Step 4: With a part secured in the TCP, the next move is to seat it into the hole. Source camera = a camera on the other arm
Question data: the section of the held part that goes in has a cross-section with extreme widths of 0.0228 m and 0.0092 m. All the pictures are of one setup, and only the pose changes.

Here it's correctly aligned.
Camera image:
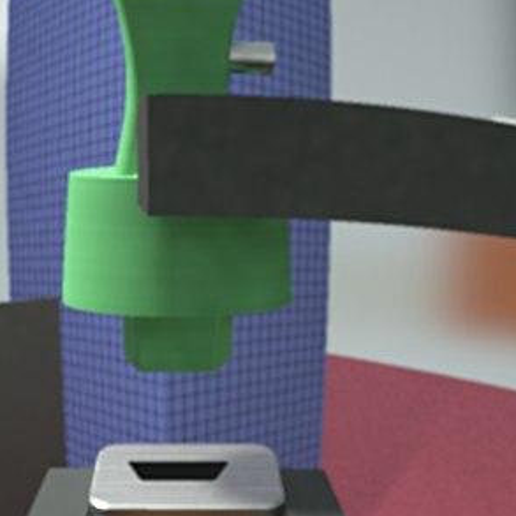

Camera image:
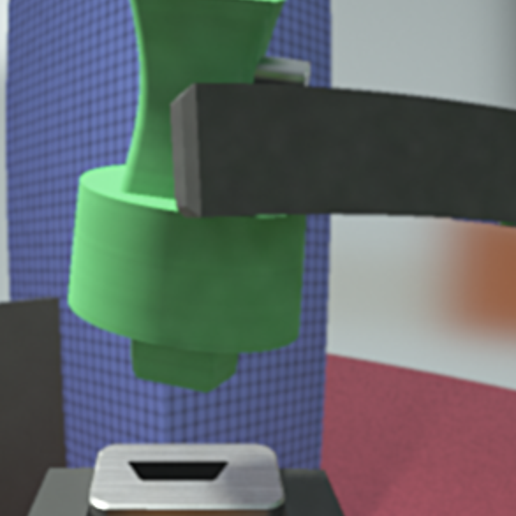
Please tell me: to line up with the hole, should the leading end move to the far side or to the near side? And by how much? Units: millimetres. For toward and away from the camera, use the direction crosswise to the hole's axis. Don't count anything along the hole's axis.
Far side, 2 mm
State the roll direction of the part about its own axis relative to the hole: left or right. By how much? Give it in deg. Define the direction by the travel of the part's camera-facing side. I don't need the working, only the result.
Left, 15 deg
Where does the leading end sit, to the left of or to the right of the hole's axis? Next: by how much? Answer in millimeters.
0 mm
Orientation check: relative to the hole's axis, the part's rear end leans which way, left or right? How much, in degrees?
Right, 4 deg

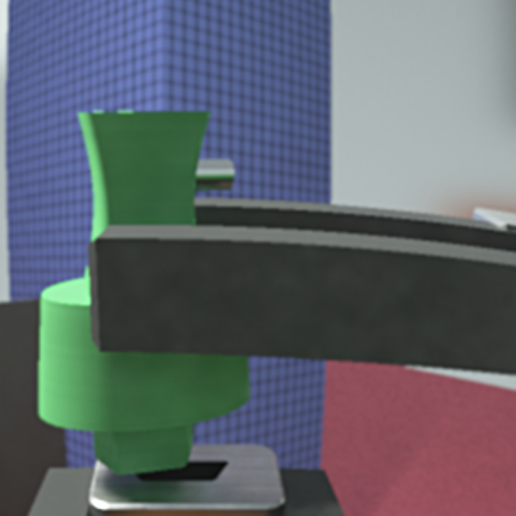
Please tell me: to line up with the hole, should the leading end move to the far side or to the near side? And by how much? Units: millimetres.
Near side, 1 mm
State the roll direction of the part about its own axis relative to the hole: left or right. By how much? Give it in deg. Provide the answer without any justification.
Right, 15 deg
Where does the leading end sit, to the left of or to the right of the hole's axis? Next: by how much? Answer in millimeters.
Left, 7 mm
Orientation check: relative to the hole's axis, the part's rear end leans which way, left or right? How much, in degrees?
0 deg

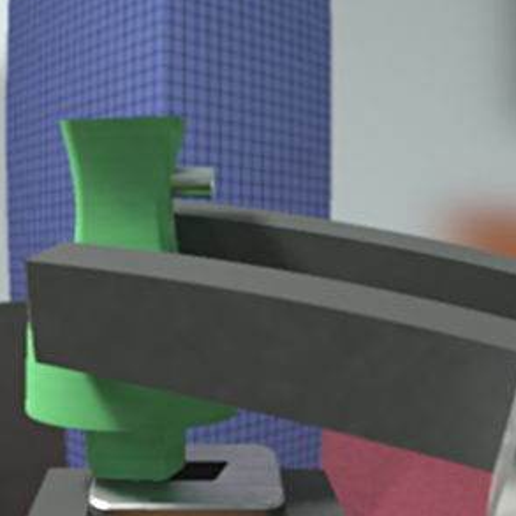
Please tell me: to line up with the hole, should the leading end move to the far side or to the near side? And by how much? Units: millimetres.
Far side, 1 mm
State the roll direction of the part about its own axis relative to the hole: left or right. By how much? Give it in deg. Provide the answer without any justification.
Left, 6 deg
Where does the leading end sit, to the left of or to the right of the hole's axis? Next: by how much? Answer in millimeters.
Left, 10 mm

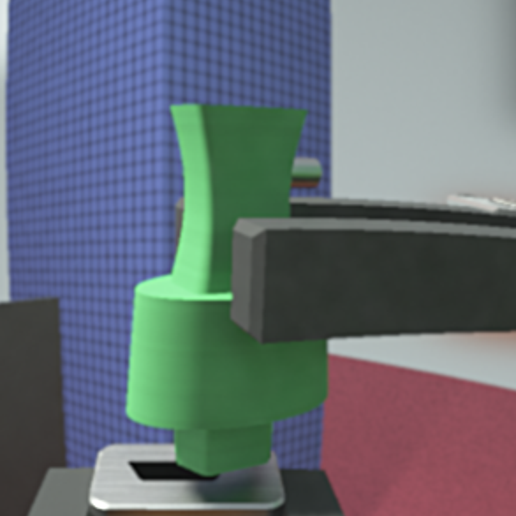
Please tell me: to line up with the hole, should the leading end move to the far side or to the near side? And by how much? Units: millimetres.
Far side, 1 mm
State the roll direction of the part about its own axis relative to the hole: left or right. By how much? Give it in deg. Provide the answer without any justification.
Right, 24 deg
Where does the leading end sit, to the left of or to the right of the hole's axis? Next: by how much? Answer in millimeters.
Right, 11 mm
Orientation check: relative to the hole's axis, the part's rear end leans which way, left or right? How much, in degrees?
0 deg

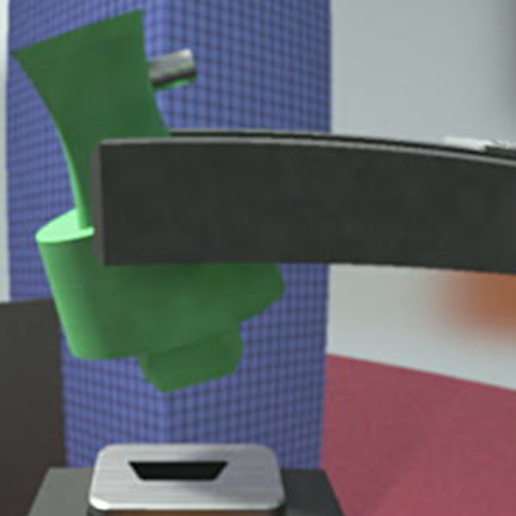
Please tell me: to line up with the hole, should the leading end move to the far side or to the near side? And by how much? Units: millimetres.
Near side, 4 mm
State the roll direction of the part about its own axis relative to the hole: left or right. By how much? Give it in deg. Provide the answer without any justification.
Right, 4 deg
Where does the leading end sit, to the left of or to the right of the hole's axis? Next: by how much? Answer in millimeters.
Right, 4 mm
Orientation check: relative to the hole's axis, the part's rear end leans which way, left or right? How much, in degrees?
Left, 16 deg

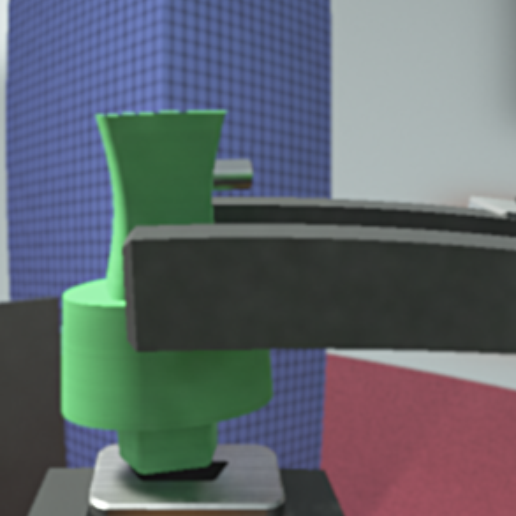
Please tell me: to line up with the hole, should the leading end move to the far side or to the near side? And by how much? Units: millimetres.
Near side, 1 mm
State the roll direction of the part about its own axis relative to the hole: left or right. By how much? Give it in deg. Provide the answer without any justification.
Right, 11 deg
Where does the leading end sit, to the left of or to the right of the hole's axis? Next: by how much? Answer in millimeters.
Left, 1 mm
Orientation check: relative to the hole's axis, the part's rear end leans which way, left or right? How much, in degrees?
Left, 2 deg

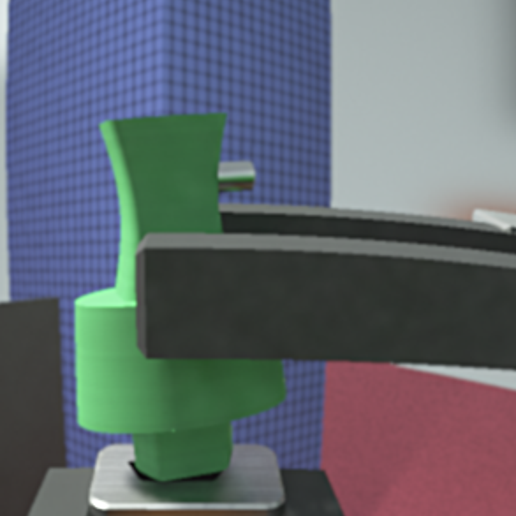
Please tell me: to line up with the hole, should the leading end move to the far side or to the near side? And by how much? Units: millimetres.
0 mm
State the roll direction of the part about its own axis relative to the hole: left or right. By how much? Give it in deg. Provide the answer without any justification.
Right, 15 deg
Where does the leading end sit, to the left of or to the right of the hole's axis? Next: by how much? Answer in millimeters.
Right, 3 mm
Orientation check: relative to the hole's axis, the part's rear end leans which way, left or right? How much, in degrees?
Left, 4 deg
